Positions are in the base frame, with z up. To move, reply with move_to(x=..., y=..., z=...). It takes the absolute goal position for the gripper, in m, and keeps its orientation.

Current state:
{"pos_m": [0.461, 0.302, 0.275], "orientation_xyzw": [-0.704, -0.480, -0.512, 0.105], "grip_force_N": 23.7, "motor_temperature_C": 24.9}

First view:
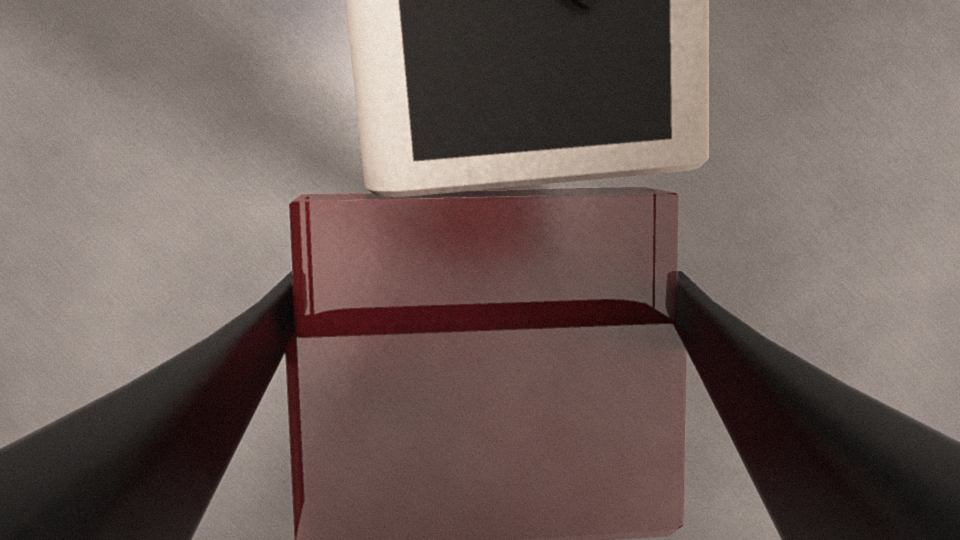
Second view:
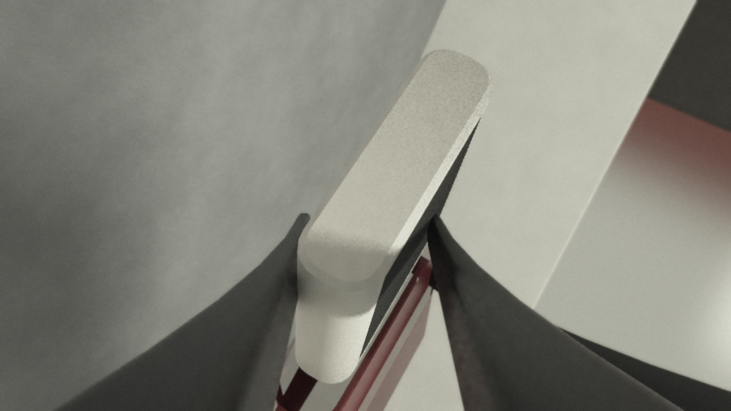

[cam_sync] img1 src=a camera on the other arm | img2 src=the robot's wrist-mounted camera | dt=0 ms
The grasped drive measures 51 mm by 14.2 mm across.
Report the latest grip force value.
23.7 N
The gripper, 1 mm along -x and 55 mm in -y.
move_to(x=0.460, y=0.247, z=0.275)
